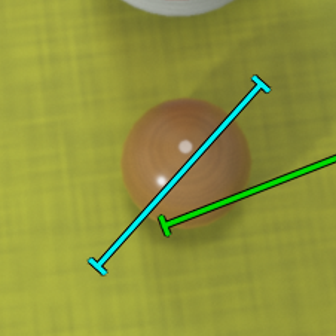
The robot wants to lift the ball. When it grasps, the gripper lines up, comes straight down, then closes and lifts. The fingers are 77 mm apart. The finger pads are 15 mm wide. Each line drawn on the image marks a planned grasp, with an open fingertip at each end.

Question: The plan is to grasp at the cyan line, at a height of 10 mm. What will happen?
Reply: It's held firmly, and lifts cleanly.
